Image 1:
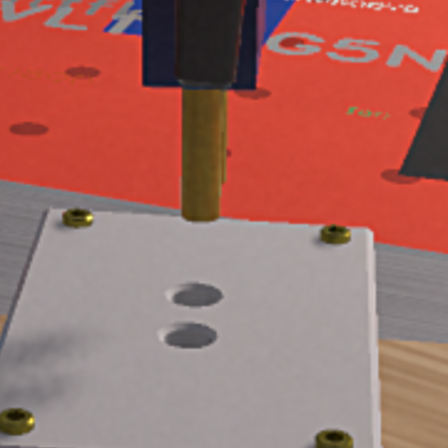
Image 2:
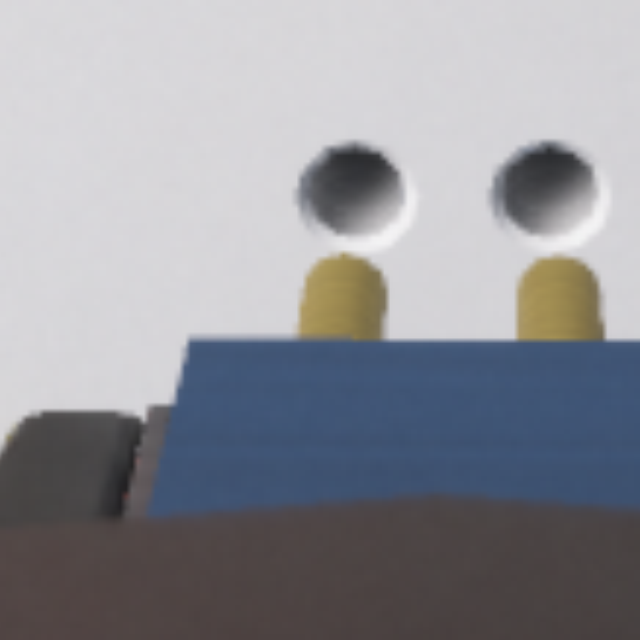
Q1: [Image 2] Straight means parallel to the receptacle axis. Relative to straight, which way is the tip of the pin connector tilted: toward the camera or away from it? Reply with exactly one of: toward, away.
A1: toward
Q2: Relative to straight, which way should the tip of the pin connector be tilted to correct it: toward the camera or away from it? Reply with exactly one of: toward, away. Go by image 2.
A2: away
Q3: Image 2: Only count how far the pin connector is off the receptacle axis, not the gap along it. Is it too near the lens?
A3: Yes
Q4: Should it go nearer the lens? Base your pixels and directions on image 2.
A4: No
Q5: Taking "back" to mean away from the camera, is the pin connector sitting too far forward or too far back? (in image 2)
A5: too far forward
